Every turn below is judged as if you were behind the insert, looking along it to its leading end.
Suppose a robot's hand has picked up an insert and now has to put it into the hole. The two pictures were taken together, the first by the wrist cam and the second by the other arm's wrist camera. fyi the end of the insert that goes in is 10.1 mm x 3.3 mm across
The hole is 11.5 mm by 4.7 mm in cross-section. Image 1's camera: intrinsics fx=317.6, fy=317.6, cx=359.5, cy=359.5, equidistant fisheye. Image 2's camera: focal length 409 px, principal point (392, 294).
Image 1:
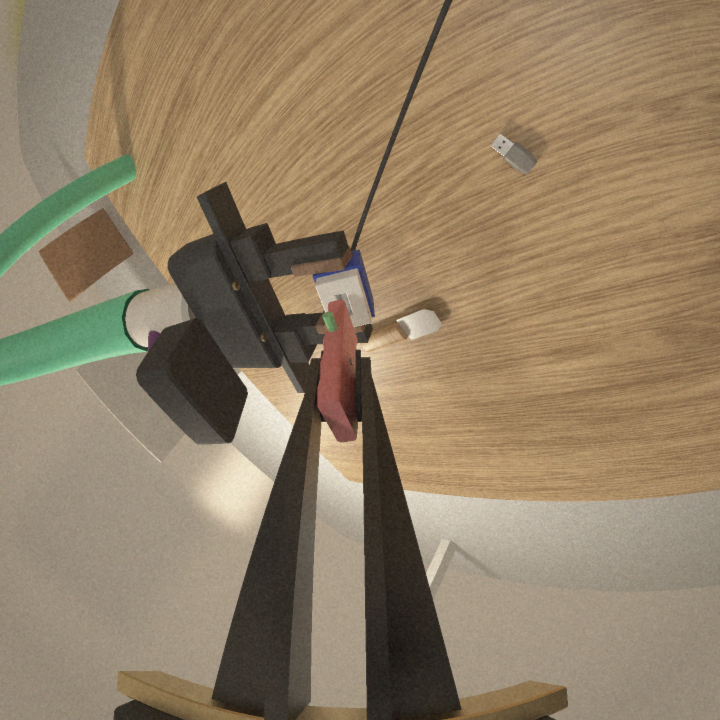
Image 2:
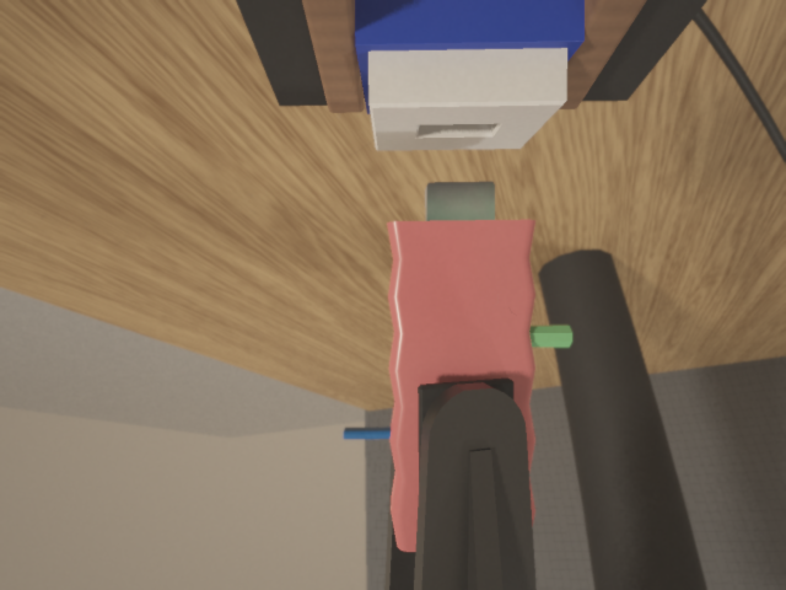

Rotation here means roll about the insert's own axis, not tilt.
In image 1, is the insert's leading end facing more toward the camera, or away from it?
away

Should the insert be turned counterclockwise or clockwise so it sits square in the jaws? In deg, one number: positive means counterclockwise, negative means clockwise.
-13
